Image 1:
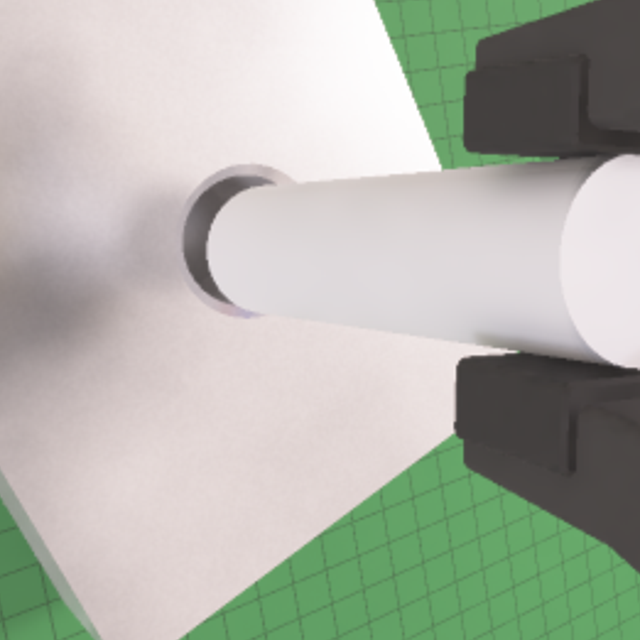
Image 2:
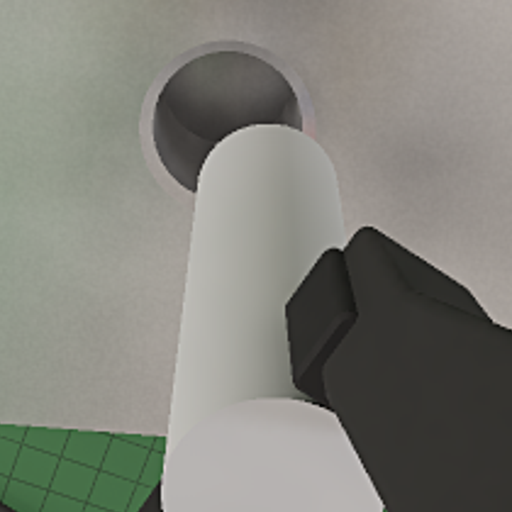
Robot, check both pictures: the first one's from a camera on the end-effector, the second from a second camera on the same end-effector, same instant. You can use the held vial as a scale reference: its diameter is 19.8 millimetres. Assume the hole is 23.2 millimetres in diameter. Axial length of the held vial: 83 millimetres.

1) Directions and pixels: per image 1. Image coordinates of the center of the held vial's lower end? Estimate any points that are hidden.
[265, 249]
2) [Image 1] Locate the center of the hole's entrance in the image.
[251, 241]
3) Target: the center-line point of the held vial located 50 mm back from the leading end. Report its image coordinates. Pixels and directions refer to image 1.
[442, 254]
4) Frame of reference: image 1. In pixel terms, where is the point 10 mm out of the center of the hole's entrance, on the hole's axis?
[275, 244]
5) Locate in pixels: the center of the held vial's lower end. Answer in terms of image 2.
[267, 191]
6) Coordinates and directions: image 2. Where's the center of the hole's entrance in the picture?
[227, 131]
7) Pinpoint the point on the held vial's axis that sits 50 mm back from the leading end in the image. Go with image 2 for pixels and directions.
[270, 339]
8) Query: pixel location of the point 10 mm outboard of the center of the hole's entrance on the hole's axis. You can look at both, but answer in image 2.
[227, 148]
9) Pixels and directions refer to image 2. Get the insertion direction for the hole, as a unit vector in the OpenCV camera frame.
[0.00, -0.46, 0.89]
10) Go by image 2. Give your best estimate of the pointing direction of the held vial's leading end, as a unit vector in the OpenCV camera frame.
[0.02, -0.50, 0.87]
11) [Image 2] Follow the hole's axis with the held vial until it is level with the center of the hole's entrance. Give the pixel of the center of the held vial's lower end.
[263, 152]
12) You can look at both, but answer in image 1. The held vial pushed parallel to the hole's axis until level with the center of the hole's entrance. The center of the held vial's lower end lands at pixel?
[215, 242]
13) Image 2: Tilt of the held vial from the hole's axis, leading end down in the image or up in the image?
up
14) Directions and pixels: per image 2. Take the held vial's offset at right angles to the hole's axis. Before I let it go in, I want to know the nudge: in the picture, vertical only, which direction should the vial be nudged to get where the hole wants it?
Up
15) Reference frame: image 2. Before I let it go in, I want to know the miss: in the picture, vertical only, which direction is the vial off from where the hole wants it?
Down
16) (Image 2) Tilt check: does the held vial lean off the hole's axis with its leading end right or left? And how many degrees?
right, 1°
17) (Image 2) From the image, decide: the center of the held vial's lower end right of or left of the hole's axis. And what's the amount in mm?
right, 6 mm
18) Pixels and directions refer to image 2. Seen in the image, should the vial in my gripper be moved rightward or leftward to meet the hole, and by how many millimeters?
Leftward, 6 mm
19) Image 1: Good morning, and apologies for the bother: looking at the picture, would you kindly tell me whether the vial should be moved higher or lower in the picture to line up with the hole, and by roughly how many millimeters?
Higher, by 1 mm
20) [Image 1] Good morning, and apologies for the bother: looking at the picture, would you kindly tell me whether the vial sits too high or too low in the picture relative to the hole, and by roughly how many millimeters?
Too low, by 1 mm
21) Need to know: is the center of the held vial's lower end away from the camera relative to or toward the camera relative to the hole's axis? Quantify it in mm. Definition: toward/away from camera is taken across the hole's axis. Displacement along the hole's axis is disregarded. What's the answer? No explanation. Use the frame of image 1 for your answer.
toward, 6 mm
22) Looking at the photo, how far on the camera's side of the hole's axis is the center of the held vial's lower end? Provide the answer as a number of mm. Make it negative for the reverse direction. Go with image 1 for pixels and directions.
6
